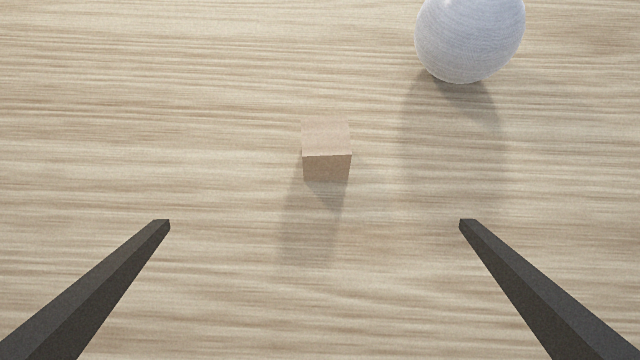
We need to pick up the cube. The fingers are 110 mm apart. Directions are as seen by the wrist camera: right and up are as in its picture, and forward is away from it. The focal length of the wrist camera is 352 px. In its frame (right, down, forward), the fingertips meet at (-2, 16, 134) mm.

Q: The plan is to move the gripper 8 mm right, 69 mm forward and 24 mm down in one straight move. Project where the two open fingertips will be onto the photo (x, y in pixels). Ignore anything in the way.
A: (234, 249) and (425, 249)

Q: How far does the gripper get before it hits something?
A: About 67 mm

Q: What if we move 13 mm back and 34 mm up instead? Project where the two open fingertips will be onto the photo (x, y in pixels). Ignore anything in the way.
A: (153, 129) and (474, 130)
